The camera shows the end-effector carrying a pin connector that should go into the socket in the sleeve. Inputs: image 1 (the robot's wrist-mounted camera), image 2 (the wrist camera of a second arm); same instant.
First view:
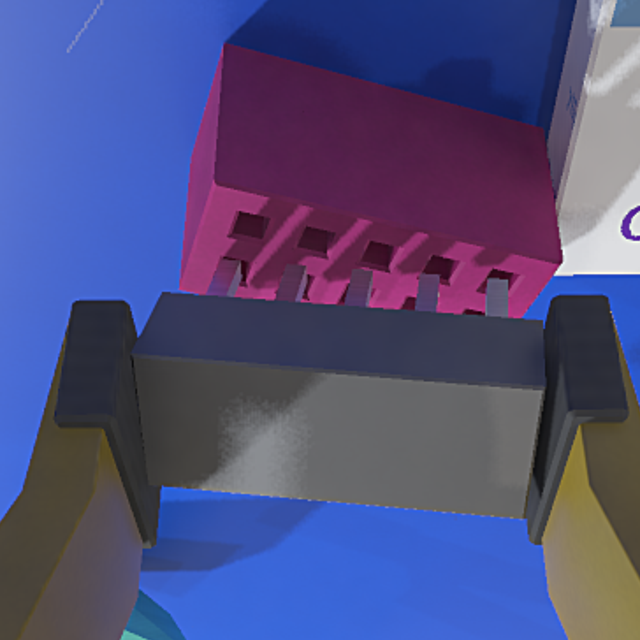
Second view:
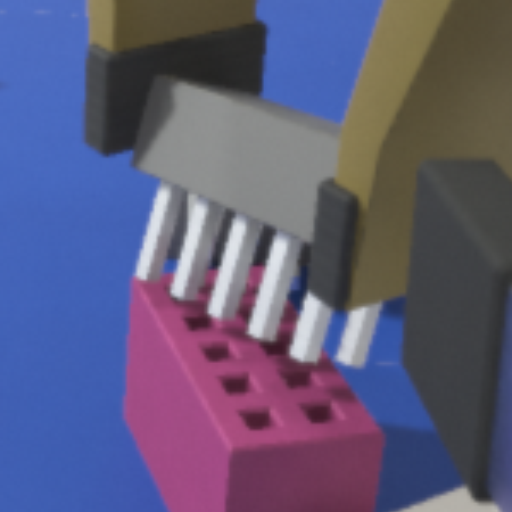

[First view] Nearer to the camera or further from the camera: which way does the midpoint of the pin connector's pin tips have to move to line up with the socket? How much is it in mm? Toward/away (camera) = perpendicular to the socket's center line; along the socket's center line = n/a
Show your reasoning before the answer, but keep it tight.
The first view: leading end at x=361, y=307, socket at x=368, y=278
The second view: leading end at x=243, y=318, socket at x=249, y=348
Let g be the gap along the axis, d the offset away from the first view's camera, and s the offset to the right in the first view
s ≈ -0.9 mm
In the first view it looks 3.5 mm out along the axis: 0.75 g + 0.66 d = 3.5
In the second view it looks 3.7 mm out along the axis: 0.86 g - 0.34 d - 0.38 s = 3.7
Solving: g = 4.1 mm, d = 0.6 mm
Final answer: Nearer, 0.6 mm
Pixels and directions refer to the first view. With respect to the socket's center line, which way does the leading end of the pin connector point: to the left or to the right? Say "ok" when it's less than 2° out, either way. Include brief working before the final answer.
Leading end at x=361, y=307
20 mm back along its center line: x=341, y=400
If it were straight, that would be at x=364, y=445
The difference has a component of 21.3 px to the left
At about 9.09 px/mm, that's 21.3 / 9.09 = 2.3 mm
Its back end leans asin(2.3 / 20) = 7° that way, so its leading end points to the right
Final answer: Right
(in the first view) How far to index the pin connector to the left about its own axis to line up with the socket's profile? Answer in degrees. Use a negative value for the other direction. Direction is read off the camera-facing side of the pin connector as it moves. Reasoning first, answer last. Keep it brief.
Across its leading end, its midline runs from x=223, y=297 to x=503, y=317
Matched to the socket, that would run from x=228, y=257 to x=491, y=356
So it's rolled about 19° to the left
Final answer: -19
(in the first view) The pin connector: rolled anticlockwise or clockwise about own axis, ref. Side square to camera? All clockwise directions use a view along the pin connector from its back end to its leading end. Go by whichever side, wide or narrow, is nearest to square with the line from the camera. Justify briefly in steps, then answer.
Across its leading end, its midline runs from x=223, y=297 to x=503, y=317
Square to the camera, that would run from x=223, y=277 to x=499, y=336
So it's rolled about 9° anticlockwise
Final answer: Anticlockwise
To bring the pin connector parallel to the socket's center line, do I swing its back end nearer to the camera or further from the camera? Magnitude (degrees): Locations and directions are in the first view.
Further, 21°
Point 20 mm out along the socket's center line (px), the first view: x=372, y=412
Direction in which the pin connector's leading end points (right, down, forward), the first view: [0.13, -0.60, 0.79]
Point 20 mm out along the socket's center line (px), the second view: x=261, y=211
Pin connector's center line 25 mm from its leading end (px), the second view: x=296, y=133
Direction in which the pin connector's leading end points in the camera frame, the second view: [-0.25, 0.95, 0.18]
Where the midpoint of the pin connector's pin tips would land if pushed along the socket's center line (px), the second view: x=241, y=346
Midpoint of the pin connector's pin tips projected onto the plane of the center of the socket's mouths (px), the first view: x=361, y=281
